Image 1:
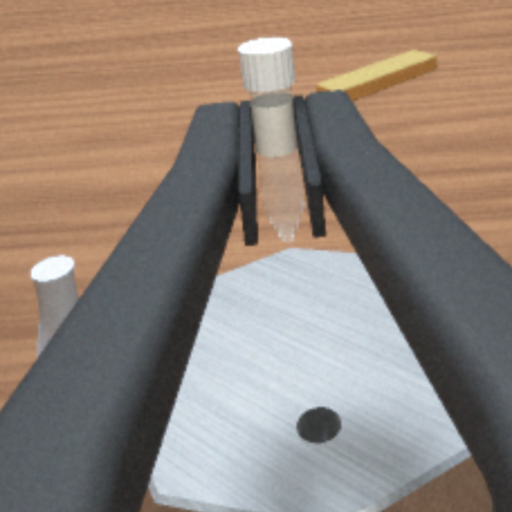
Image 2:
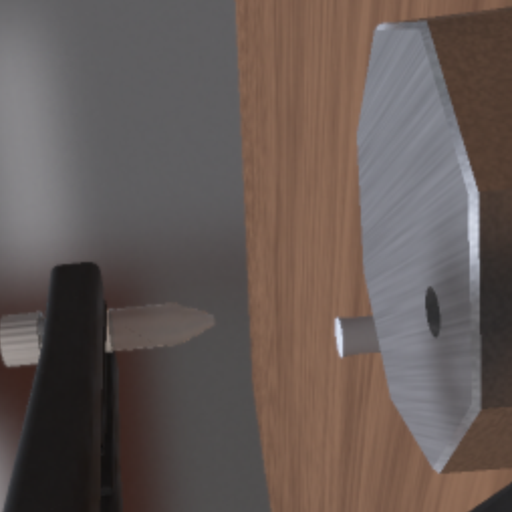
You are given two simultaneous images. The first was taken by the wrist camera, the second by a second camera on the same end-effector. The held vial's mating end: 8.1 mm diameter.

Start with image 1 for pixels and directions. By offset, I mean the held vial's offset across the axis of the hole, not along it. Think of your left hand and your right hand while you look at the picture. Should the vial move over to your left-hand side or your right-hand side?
It should move over to the right-hand side.
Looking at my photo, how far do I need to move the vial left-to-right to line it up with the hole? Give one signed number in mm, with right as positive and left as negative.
+2 mm
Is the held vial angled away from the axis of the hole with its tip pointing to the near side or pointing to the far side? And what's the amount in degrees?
1° to the near side
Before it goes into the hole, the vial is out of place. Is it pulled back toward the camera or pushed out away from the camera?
Pushed out
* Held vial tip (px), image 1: [287, 239]
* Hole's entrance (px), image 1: [318, 424]
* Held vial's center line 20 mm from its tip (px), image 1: [276, 147]
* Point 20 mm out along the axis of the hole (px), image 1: [310, 339]
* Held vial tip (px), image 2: [214, 320]
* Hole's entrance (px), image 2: [432, 311]
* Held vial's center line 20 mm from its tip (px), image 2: [110, 330]
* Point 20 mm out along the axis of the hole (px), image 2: [319, 322]
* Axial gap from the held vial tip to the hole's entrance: 39 mm
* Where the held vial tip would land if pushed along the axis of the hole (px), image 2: [422, 299]
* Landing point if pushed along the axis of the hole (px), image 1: [305, 403]
